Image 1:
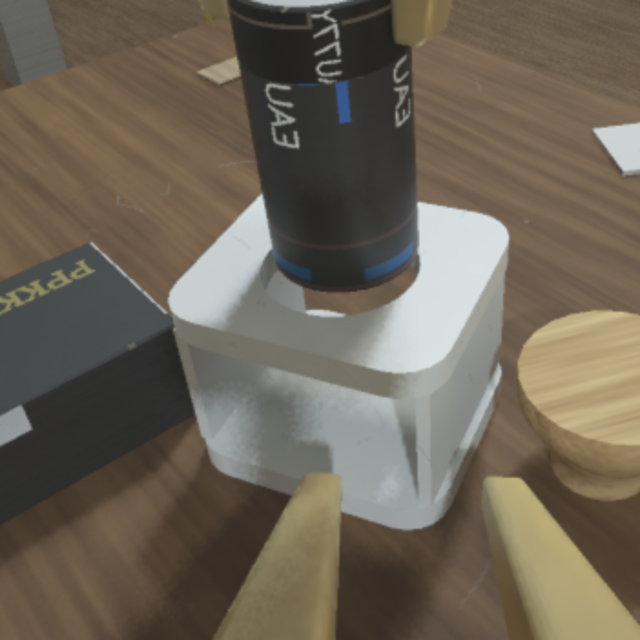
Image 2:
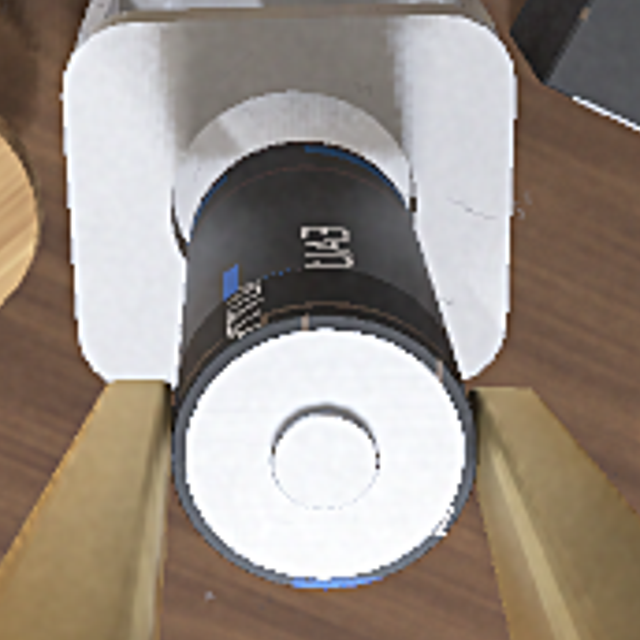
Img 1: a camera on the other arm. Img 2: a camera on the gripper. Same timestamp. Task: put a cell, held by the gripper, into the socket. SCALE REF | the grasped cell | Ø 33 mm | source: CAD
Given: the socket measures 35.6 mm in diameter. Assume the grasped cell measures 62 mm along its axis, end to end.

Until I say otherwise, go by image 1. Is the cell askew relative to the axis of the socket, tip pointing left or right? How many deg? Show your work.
Tip at [346, 247]
50 mm back along its center line: [322, 32]
If it were straight, that would be at [326, 28]
The difference has a component of 4.4 px left
At about 5.34 px/mm, that's 4.4 / 5.34 = 0.8 mm
Its back end leans asin(0.8 / 50) = 1° that way, so its tip points right
Answer: right, 1°
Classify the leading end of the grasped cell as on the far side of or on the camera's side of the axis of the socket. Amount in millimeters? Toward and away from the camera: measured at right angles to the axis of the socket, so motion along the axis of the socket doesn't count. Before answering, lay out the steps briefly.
Image 1: tip at [346, 247], socket at [340, 265]
Image 2: tip at [302, 248], socket at [293, 209]
Let g be the gap along the axis, d the offset away from image 1's camera, and s the offset to the right in image 1
s ≈ 1.7 mm
In image 1 it looks 3.9 mm out along the axis: 0.81 g + 0.59 d = 3.9
In image 2 it looks 5.8 mm out along the axis: 0.38 g + 0.85 d + 0.37 s = 5.8
Solving: g = 0.6 mm, d = 5.8 mm
Answer: far side, 5.8 mm
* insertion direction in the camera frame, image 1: [0.06, 0.76, 0.65]
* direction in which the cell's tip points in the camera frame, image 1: [0.07, 0.73, 0.68]
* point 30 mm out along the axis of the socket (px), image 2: [301, 298]
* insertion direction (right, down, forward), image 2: [0.00, -0.34, 0.94]
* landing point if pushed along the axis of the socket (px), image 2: [302, 246]
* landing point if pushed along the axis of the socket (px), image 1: [346, 249]
